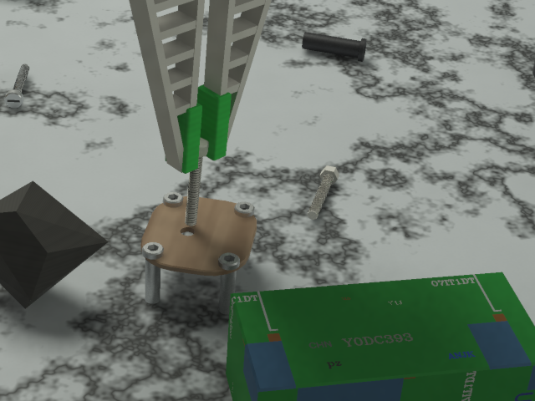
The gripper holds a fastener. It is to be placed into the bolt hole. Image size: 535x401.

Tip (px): (190, 223)
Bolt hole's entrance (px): (187, 231)
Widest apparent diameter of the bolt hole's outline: 15 px
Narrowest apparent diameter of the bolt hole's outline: 8 px
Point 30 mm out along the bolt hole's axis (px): (189, 154)
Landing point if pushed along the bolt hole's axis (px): (190, 226)
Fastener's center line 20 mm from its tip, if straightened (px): (192, 172)
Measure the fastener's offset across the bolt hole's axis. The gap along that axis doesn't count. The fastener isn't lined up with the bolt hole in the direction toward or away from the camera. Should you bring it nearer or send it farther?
Nearer
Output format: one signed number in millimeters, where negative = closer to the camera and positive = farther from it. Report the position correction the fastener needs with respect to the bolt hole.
-2.7
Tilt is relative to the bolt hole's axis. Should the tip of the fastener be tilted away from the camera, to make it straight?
Yes
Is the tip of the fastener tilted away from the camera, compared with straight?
No
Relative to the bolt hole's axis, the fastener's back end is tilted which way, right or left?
Right
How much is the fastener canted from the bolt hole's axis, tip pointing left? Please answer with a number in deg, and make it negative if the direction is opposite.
3
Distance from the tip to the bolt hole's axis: 2.8 mm
